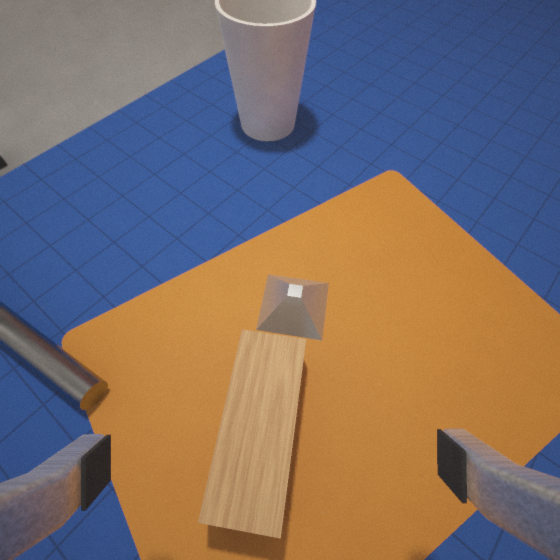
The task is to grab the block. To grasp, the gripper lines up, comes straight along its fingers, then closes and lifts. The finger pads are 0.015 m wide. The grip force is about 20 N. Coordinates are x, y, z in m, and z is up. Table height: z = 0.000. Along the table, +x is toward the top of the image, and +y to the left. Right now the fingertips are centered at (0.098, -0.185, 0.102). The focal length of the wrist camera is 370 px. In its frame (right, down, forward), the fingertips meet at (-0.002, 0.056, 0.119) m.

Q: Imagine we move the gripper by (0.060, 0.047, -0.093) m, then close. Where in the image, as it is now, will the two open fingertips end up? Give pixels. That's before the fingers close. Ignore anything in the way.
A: (115, 364) and (285, 362)

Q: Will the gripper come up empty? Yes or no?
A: Yes
